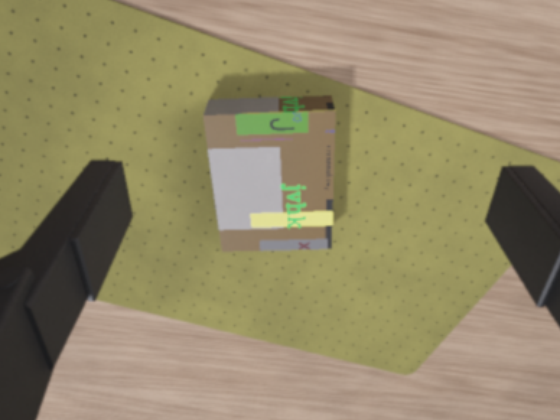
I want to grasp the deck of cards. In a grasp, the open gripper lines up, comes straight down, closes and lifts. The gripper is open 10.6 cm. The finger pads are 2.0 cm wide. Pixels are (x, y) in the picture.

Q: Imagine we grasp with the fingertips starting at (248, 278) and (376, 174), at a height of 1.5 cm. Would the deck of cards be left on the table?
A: Yes
